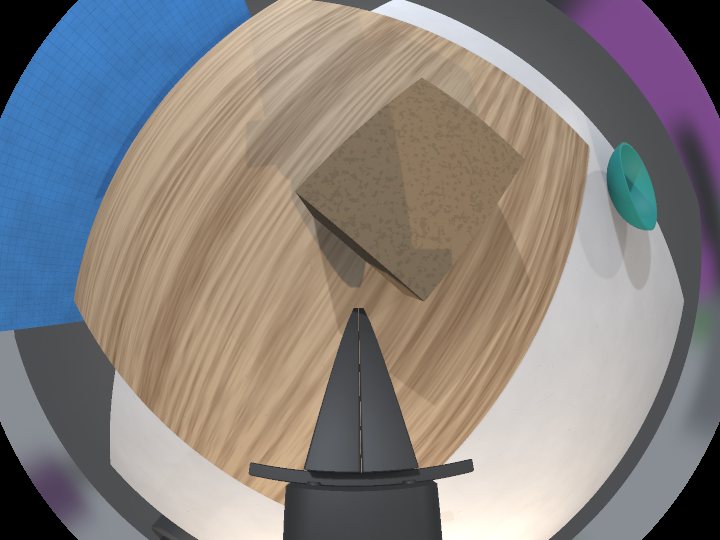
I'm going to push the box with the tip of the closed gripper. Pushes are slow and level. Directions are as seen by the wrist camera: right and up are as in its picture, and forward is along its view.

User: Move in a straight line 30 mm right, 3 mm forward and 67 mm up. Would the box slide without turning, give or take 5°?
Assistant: Yes.

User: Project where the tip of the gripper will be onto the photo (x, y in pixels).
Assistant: (407, 200)

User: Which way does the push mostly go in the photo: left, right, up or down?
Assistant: up

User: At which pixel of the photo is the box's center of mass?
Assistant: (416, 183)

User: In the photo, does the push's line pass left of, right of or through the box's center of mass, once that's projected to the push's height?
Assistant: Through it
